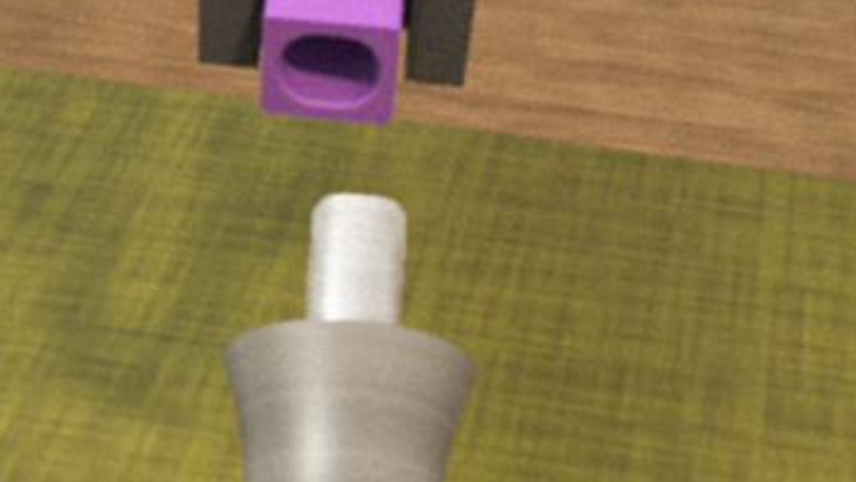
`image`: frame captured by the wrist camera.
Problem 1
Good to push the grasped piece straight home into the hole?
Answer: No. Tilt the grasped piece's back end 16 deg toward the viewer, pivoting on its tip. Move the grasped piece 0.45 cm to the left and 0.25 cm toward the viewer. Then push it straight in.
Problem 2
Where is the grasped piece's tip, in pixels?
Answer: (359, 214)
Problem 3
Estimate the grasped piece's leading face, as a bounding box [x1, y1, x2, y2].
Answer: [315, 194, 403, 234]
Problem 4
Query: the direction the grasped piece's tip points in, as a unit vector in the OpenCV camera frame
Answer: [0.05, -0.92, 0.38]
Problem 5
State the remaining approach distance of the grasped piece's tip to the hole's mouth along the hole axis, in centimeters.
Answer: 2.12 cm
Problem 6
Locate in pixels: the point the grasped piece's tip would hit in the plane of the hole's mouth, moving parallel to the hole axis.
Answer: (368, 96)
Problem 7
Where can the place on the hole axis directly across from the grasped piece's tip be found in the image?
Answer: (317, 190)
